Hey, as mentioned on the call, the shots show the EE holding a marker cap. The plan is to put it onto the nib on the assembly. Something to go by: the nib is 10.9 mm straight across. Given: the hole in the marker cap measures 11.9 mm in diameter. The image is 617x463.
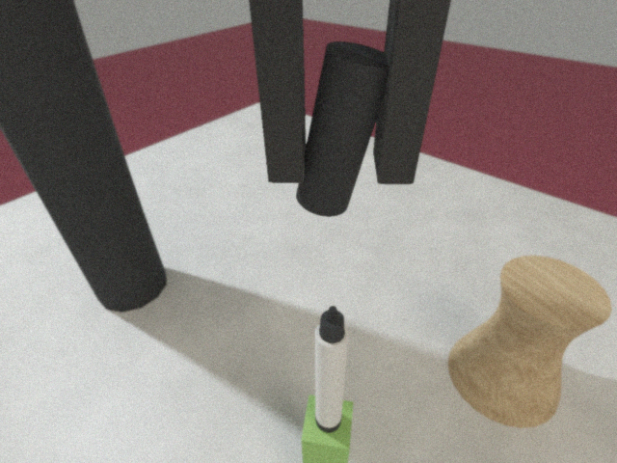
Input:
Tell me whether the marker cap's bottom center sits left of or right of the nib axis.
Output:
left
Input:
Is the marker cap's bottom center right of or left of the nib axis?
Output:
left
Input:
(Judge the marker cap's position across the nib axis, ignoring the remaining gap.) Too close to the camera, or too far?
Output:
Too close.
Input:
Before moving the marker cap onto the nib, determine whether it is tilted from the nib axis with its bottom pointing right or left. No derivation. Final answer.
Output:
left
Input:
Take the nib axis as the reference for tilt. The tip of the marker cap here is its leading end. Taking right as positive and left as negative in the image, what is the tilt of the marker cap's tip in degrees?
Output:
-11.8°
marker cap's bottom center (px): (322, 200)
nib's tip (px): (332, 308)
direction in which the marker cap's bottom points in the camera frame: [-0.18, 0.72, 0.67]
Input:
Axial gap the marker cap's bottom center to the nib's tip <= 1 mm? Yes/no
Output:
no
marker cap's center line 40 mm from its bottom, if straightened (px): (323, 50)
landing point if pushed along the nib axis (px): (320, 317)
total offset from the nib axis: 6.4 mm
